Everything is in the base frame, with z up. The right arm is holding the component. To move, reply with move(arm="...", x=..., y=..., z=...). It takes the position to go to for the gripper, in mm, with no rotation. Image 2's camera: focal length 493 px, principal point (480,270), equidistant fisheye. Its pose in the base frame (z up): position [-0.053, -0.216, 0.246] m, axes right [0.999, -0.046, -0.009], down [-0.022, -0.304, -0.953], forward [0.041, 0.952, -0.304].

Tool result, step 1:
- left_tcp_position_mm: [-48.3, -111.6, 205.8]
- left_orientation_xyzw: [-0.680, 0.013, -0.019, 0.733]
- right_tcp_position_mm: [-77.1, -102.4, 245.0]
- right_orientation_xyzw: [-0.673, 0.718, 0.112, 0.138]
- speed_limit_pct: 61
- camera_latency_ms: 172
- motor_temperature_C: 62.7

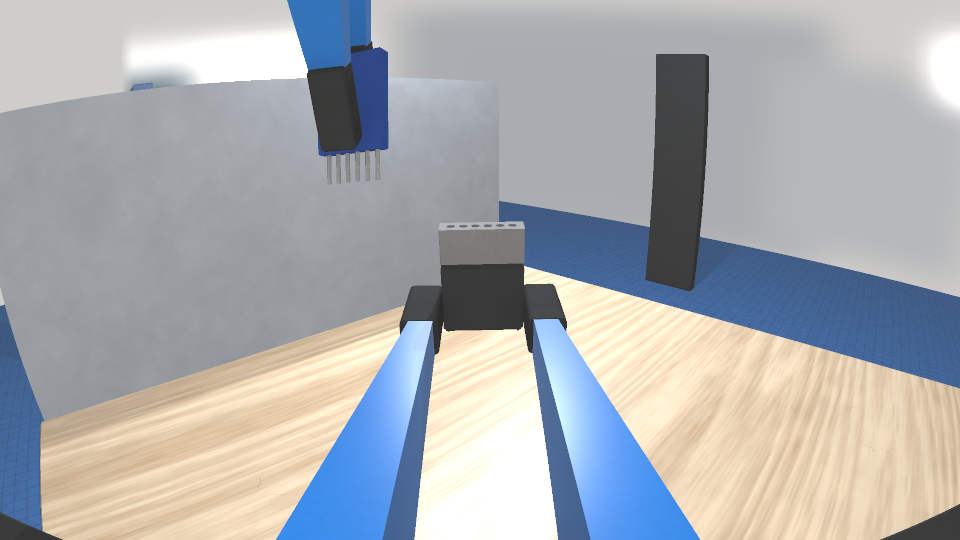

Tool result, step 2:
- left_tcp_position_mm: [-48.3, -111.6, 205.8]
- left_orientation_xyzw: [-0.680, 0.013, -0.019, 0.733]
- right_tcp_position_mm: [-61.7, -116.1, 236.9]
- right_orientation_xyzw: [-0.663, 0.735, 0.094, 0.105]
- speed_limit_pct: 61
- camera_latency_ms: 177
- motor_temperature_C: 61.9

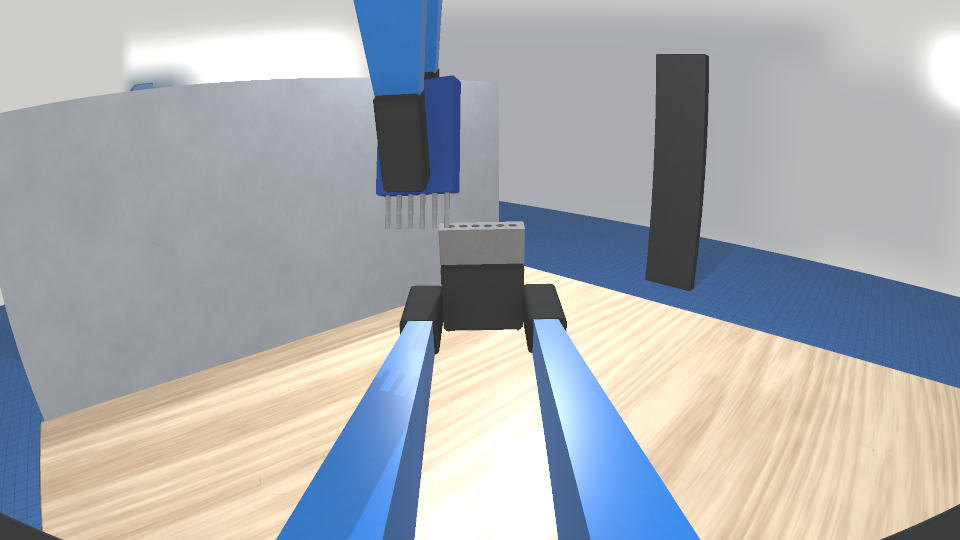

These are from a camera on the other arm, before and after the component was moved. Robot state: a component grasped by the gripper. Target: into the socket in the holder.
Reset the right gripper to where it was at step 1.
move(arm="right", x=-77.1, y=-102.4, z=245.0)
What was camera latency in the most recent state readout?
177 ms
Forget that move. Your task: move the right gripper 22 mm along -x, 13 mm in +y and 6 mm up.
move(arm="right", x=-83.7, y=-103.1, z=242.9)
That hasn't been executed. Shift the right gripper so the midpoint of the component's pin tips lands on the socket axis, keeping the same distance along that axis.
move(arm="right", x=-48.9, y=-109.5, z=237.7)
